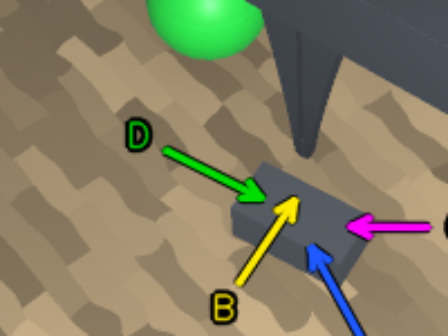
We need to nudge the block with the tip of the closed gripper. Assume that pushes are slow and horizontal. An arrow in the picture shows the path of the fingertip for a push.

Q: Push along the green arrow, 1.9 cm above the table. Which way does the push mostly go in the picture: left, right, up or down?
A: right

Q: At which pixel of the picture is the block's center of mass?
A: (300, 225)

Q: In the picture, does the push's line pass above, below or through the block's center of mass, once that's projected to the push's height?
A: Through it

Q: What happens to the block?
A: It slides along with almost no turn.
